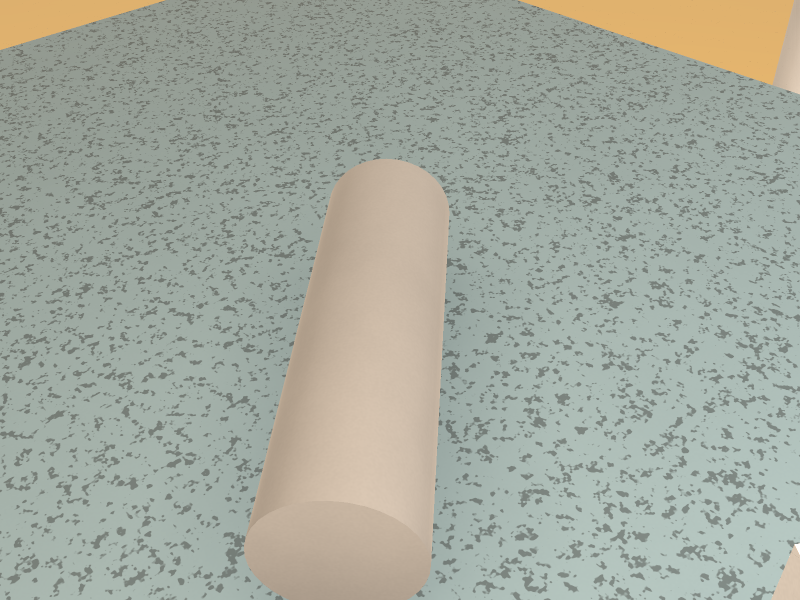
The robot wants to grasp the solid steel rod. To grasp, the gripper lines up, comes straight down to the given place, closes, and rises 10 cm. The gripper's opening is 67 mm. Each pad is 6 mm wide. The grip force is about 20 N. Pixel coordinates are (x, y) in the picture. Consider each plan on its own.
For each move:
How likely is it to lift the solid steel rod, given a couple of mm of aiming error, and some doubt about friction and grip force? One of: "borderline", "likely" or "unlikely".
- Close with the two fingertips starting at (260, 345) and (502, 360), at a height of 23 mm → borderline
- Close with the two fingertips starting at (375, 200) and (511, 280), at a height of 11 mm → unlikely
